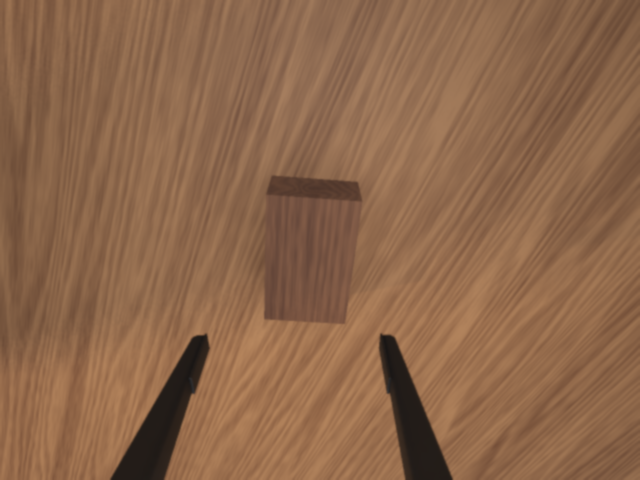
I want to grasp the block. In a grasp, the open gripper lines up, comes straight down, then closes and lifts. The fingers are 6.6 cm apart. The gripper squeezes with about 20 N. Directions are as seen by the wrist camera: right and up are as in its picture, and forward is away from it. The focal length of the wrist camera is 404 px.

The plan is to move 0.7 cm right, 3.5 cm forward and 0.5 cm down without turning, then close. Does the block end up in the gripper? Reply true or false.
false

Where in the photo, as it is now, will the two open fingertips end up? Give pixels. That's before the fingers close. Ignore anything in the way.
(242, 333) and (382, 333)

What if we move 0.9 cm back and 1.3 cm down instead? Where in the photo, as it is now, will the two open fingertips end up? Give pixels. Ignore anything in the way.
(202, 383) and (382, 383)

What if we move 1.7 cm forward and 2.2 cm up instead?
(219, 279) and (373, 279)

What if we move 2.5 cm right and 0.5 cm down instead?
(272, 353) and (443, 352)

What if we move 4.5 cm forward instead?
(233, 318) and (365, 318)

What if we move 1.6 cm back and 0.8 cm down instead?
(196, 375) and (386, 374)
